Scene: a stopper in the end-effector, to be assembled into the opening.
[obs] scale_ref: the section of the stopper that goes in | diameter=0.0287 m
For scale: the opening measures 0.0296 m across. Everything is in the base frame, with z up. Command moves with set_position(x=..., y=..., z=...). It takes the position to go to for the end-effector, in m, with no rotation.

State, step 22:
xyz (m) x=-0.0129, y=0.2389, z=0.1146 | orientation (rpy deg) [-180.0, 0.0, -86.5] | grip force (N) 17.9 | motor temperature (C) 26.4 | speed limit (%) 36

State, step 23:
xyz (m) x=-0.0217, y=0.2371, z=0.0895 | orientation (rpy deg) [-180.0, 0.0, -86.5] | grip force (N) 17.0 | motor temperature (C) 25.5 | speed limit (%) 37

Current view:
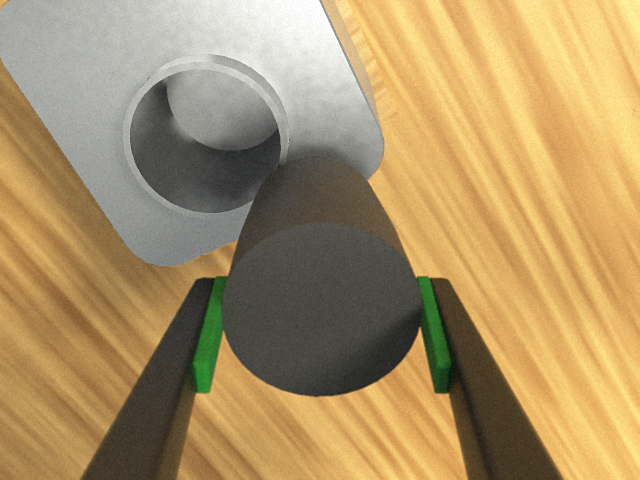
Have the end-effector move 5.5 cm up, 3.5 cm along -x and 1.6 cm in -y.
set_position(x=-0.0567, y=0.2211, z=0.1445)
